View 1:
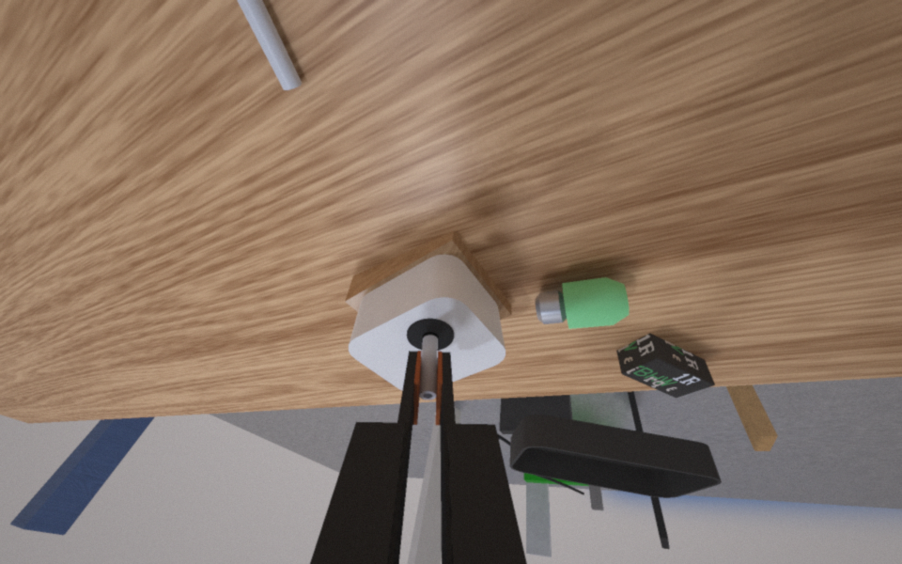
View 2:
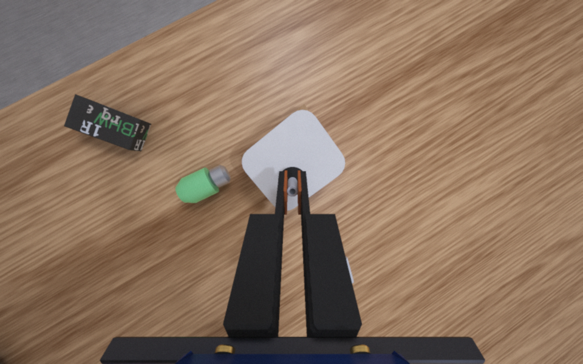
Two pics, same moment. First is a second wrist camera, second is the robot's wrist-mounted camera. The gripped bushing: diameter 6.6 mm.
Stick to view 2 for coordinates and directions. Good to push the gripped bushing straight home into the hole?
Yes. It's lined up and straight, so push it straight in.
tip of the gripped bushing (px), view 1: (430, 340)
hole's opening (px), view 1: (430, 337)
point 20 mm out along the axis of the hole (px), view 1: (428, 376)
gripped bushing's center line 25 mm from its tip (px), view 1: (428, 391)
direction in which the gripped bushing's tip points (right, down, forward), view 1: [-0.02, -0.66, 0.75]
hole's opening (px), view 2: (292, 181)
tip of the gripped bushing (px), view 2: (292, 181)
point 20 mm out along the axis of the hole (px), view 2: (292, 188)
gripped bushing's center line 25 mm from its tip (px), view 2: (292, 190)
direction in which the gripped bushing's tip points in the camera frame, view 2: [0.00, -0.23, 0.97]
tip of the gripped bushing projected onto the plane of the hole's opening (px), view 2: (292, 181)
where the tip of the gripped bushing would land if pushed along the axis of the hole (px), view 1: (430, 337)
